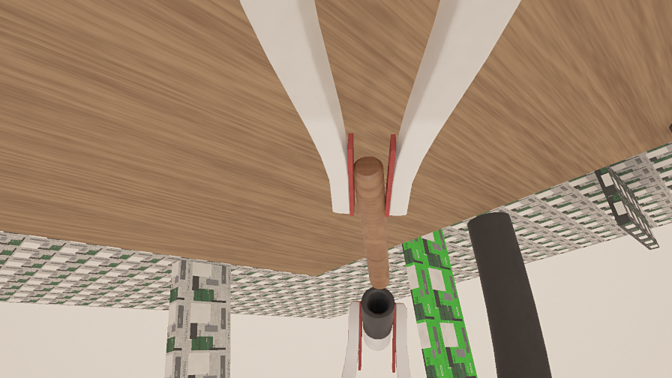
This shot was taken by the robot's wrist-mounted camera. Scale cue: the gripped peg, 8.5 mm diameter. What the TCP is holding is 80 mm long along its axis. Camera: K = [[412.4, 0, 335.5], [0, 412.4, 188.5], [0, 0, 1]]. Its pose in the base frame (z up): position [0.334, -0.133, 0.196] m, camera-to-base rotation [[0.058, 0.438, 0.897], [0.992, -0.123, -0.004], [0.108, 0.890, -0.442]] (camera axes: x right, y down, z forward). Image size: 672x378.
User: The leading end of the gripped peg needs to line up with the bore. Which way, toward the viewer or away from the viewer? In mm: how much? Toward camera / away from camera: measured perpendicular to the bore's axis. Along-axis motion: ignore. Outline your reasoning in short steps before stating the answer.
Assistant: Tip at (379, 280), bore at (377, 302)
Gap along the axis ≈ 11.2 mm
Pushed straight in, it lands at (379, 290)
Its miss has a component of 12.1 px away from the viewer
Scale that way ≈ 2.17 px/mm
Offset = 12.1 / 2.17 = 5.6 mm
Final answer: toward, 5.6 mm

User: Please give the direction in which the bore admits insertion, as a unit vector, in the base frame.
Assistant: [0.99, 0.00, 0.15]

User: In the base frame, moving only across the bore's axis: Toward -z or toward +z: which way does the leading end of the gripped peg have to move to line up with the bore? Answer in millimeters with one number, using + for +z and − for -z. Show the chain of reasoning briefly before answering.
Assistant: Move to the right ≈ -0.5 mm, along [-0.03, 0.98, 0.18]
Move away from the viewer ≈ -5.6 mm, along [0.15, 0.18, -0.97]
z: -0.5 × 0.18 + -5.6 × -0.97 = 5.3 mm
Final answer: 5.3

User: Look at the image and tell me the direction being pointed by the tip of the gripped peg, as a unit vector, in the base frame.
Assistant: [0.99, 0.05, 0.16]

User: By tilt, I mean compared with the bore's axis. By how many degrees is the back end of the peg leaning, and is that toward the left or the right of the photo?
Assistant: 3°, toward the left.

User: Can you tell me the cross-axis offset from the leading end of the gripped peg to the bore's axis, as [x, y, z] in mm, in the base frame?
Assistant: [-0.8, -1.5, 5.3]
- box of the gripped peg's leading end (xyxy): [372, 273, 387, 287]
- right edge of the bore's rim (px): (389, 302)
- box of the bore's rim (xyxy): [366, 291, 389, 313]
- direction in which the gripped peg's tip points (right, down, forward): [0.13, 0.57, 0.81]
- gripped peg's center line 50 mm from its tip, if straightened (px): (381, 221)
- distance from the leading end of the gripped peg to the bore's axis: 5.6 mm
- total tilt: 3°
